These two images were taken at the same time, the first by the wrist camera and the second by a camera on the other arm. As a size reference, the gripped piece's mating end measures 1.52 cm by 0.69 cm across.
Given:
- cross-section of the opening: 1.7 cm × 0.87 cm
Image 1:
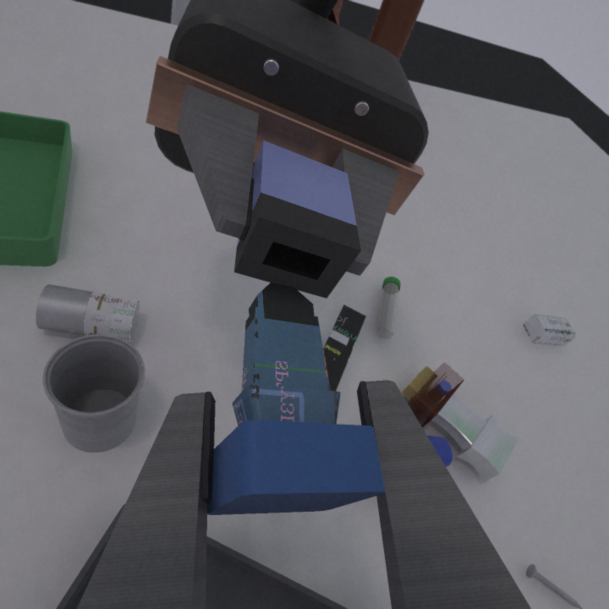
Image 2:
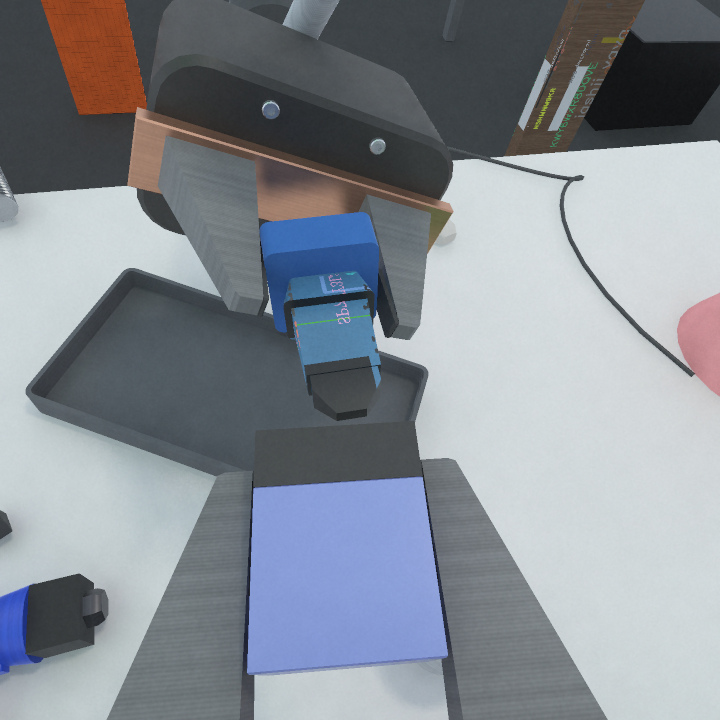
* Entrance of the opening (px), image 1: (296,261)
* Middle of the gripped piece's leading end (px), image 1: (280,287)
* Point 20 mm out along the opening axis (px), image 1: (298,317)
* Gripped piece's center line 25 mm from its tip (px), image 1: (285,375)
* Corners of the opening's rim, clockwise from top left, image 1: (273,241), (330,259), (317,280), (261,263)
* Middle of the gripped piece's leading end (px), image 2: (351,414)
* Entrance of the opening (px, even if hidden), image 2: (336,447)
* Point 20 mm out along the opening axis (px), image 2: (332,362)
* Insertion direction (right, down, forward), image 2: [0.07, 0.85, -0.52]
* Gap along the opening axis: 8.5 mm
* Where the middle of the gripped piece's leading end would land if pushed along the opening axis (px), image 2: (354,452)
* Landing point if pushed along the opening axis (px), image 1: (280,265)
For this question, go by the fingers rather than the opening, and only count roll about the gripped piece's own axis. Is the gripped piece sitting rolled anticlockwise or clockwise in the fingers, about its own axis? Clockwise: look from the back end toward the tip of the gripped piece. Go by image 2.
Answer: Clockwise
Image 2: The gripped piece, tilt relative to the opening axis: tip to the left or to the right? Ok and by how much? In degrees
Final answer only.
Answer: 6.6° right
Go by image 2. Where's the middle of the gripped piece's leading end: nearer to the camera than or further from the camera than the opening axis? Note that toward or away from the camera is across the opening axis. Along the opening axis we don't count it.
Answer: Further
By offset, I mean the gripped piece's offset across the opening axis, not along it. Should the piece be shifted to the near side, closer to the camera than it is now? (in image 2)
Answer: Yes
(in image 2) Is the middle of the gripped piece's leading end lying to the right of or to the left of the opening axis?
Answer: Right
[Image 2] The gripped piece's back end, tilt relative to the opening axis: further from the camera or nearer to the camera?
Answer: Further
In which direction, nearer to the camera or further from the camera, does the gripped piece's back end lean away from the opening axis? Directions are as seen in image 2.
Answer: Further
